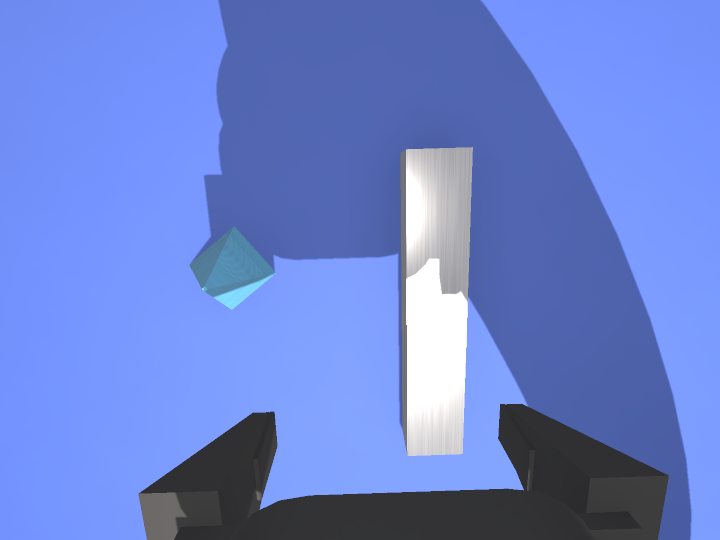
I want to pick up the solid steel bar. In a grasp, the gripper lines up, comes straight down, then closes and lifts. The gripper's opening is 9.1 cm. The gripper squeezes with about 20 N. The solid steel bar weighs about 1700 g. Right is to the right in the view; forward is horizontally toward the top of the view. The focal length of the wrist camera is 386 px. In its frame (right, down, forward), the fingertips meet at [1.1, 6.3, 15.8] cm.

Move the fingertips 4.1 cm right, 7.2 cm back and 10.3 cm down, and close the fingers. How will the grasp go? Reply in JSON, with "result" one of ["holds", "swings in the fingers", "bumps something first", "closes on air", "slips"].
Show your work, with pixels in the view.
Open fingertips: [367, 426] and [495, 422]
Their height above the table: 1.4 cm
Way in: clear.
The fingers overlap it by 1.4 cm from their tips.
Width at the pads: 3.7 cm
Once gripped, the pads press on it head-on.
Weight: about 1700 g
Center of mass: [432, 308], 8.7 cm horizontally from the middle of where it's gripped
That's more twist than the pads can resist.
Answer: {"result": "swings in the fingers"}

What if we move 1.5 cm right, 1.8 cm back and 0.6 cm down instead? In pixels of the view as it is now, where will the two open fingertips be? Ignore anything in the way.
[315, 456] and [524, 449]

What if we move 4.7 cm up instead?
[244, 528] and [556, 517]

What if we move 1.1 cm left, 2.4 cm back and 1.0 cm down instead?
[257, 461] and [460, 454]

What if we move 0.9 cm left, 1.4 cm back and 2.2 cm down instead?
[268, 425] and [460, 419]
